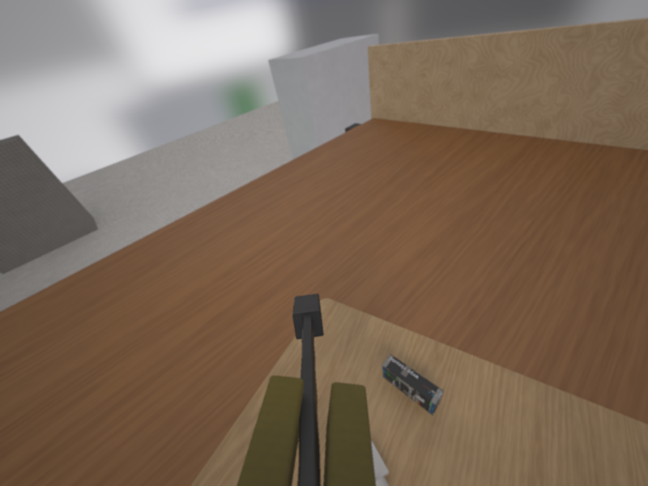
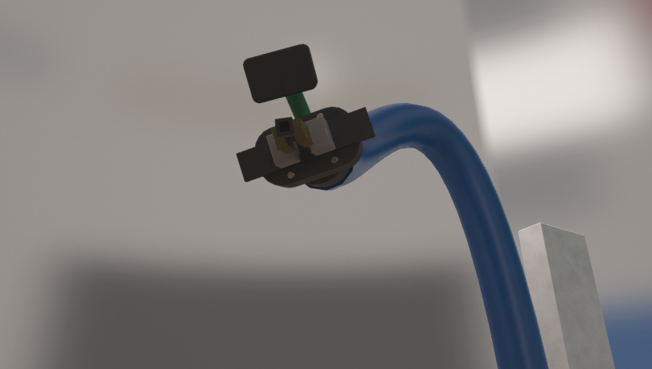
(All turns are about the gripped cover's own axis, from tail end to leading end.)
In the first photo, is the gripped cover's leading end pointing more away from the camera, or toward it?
Away

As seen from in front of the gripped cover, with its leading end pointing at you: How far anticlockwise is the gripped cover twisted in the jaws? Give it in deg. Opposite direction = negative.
-11.6

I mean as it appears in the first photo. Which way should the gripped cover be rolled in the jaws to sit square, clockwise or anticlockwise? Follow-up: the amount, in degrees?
Clockwise, 11.6°

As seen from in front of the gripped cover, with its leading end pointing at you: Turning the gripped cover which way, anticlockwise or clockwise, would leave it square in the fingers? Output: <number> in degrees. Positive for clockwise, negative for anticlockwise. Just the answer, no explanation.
-11.6

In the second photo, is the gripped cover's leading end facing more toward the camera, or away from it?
Toward
